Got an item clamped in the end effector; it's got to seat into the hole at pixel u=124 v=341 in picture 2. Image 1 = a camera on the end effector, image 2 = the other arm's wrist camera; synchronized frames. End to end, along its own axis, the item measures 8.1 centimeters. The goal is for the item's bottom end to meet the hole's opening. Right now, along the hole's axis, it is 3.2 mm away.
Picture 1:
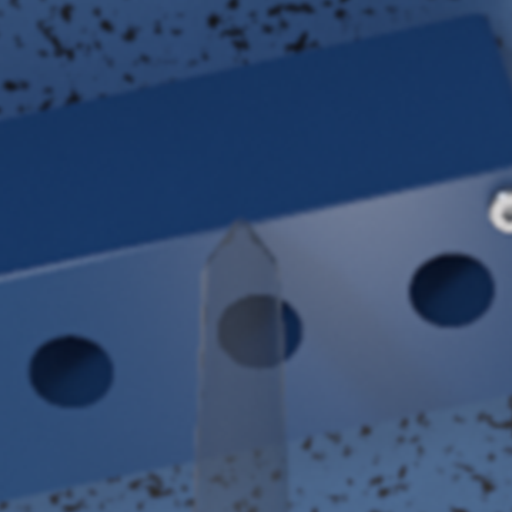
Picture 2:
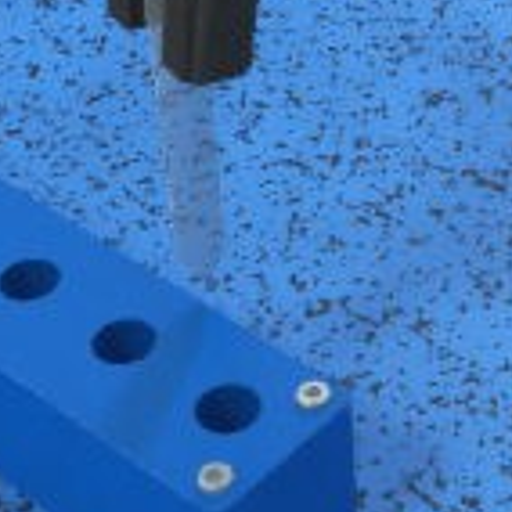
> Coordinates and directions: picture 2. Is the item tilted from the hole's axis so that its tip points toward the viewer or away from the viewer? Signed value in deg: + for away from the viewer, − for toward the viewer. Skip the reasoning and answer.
-0.4
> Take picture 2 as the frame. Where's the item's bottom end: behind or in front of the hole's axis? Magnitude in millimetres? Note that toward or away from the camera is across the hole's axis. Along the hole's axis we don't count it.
Behind, 9.9 mm
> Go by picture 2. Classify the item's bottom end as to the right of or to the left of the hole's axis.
Right
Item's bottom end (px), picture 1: (241, 227)
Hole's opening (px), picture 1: (260, 331)
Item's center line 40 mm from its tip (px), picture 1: (241, 504)
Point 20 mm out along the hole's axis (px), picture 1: (262, 461)
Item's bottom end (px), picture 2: (204, 278)
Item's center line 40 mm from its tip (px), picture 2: (185, 109)
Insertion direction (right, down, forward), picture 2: [-0.01, 0.79, 0.62]
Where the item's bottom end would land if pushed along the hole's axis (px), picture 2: (206, 291)
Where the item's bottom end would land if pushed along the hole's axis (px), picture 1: (241, 210)
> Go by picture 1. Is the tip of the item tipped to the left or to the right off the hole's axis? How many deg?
0.0 degrees
